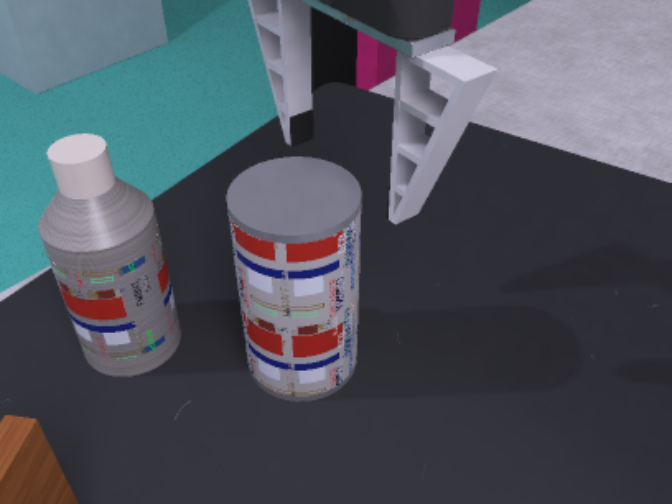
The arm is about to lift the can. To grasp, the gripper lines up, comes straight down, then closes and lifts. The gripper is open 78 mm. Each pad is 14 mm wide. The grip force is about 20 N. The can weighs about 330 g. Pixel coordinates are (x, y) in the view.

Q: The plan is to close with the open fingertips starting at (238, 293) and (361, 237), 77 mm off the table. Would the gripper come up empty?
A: No.
